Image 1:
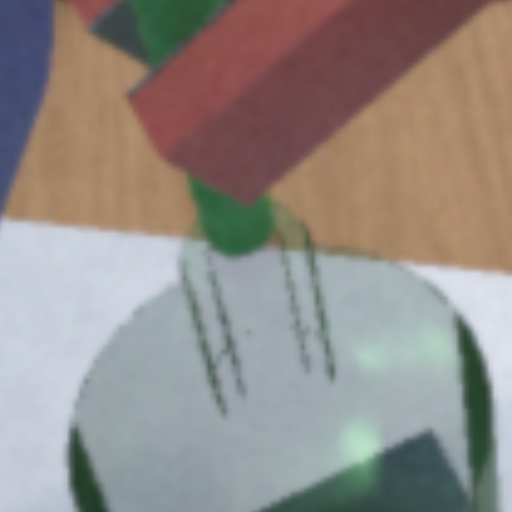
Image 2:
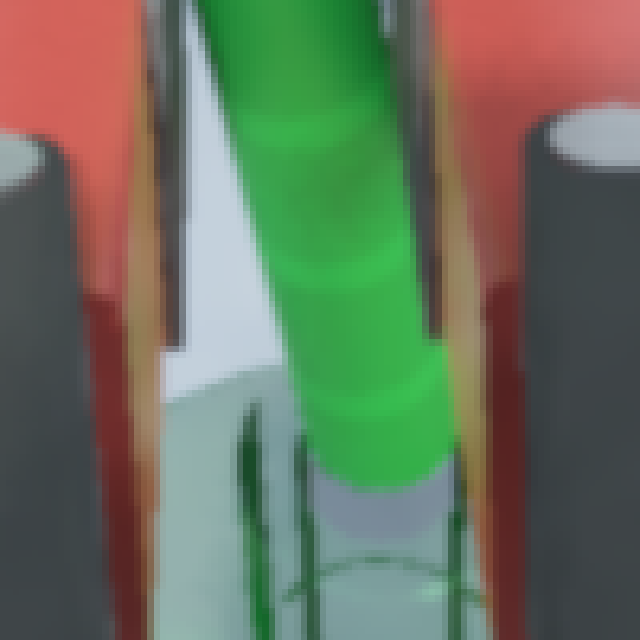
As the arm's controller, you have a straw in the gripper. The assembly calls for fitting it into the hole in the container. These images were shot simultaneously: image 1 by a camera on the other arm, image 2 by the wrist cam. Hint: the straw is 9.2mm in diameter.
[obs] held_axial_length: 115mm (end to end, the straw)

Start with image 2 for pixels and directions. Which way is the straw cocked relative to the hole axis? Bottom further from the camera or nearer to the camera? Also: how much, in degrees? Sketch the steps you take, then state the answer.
If it were straight, the straw would be seen about 28° from end-on
It's seen about 31° from end-on
Its top leans 31 - 28 = 3° further from the camera, so its bottom points nearer to the camera
So: 3° nearer
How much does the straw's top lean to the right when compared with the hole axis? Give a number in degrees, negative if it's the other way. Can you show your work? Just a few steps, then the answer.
Bottom at (382, 418)
30 mm back along its center line: (310, 105)
If it were straight, that would be at (377, 125)
The difference has a component of 67.1 px to the left
At about 19.8 px/mm, that's 67.1 / 19.8 = 3.4 mm
Its top leans asin(3.4 / 30) = 7° that way, so its bottom points to the right
So: -7
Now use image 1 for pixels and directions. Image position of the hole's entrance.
(244, 249)
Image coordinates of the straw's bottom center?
(239, 225)
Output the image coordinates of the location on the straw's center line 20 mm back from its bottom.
(216, 143)
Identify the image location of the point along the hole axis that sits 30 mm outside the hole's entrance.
(211, 101)
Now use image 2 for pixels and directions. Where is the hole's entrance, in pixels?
(380, 460)
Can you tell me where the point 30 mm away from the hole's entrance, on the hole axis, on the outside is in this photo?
(375, 180)
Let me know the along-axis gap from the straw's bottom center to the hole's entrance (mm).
5.1
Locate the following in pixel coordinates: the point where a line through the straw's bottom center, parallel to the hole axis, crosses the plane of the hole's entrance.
(383, 460)
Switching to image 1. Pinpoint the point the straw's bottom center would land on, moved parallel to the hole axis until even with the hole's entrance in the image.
(244, 248)
